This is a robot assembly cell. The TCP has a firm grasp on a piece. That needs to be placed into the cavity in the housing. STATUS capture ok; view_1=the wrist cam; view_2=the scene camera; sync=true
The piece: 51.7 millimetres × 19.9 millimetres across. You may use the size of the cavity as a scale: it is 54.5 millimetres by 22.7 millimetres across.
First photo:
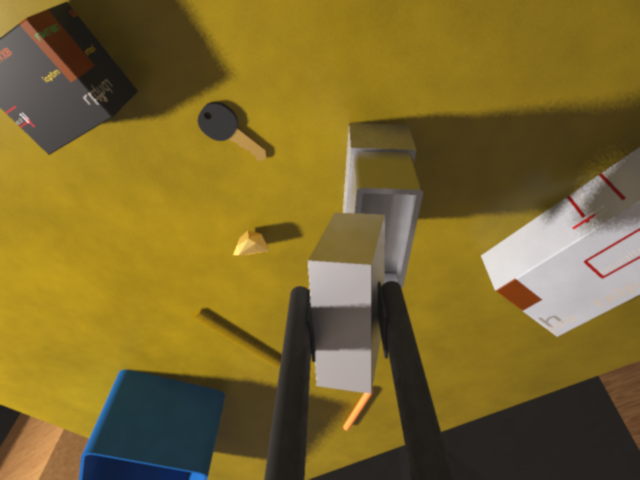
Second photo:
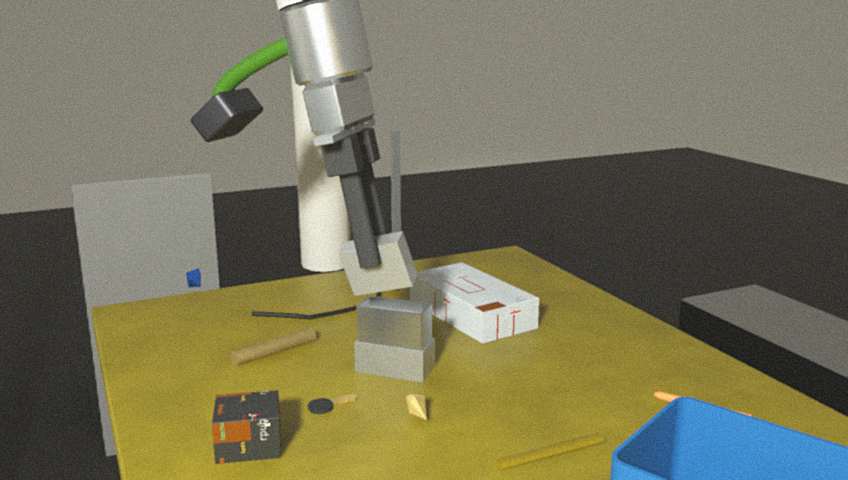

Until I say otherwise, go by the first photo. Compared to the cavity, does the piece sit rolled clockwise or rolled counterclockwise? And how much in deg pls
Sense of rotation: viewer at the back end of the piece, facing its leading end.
Counterclockwise, 6°
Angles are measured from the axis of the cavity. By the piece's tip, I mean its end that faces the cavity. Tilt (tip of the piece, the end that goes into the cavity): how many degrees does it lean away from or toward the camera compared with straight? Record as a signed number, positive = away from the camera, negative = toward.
16°
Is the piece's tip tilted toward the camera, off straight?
No.
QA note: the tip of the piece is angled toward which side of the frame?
Right
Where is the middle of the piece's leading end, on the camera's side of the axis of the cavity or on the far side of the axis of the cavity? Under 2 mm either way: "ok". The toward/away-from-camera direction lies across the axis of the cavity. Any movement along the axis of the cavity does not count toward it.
Camera's side
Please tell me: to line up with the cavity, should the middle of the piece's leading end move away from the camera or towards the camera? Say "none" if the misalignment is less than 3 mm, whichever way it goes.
Away
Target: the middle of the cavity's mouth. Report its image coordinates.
x=382, y=243
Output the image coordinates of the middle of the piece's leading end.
x=360, y=270
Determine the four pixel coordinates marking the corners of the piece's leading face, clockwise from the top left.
x=334, y=212, x=385, y=214, x=383, y=324, x=339, y=319
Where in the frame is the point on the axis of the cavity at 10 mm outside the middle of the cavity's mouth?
x=384, y=257
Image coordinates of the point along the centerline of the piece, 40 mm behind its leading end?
x=342, y=329
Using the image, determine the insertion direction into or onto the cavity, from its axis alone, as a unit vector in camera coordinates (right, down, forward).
[0.02, -0.63, 0.77]
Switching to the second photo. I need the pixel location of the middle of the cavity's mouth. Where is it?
x=394, y=305
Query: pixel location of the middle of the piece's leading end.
x=386, y=285
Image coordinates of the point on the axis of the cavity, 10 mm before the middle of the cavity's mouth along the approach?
x=394, y=294
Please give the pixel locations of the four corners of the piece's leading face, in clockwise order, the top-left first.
x=361, y=283, x=417, y=274, x=412, y=286, x=354, y=295
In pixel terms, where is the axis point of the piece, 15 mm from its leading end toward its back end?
x=380, y=269
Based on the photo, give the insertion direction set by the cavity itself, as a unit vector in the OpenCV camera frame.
[0.00, 0.96, 0.29]
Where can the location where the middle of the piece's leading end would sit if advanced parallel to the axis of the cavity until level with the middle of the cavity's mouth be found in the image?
x=386, y=309
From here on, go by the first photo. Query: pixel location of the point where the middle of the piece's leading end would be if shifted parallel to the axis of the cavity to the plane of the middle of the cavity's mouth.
x=357, y=238
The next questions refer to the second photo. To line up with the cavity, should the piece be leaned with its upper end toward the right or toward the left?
Its upper end should be leaned toward the right.
